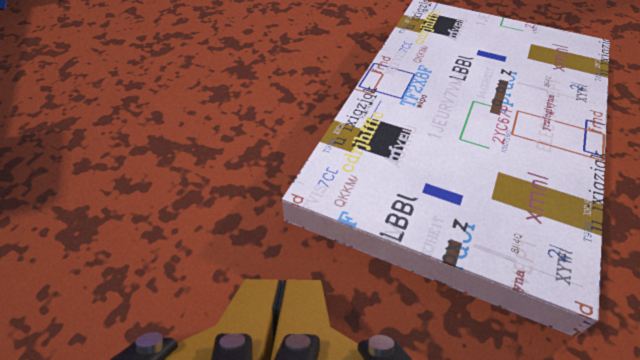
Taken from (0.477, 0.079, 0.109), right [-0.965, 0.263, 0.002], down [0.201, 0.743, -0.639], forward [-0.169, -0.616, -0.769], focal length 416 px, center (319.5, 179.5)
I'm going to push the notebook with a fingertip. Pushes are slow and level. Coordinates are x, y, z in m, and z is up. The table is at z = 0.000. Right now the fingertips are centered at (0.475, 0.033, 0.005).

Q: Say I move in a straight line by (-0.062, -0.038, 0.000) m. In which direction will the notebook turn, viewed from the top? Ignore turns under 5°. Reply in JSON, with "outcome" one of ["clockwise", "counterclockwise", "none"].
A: {"outcome": "none"}
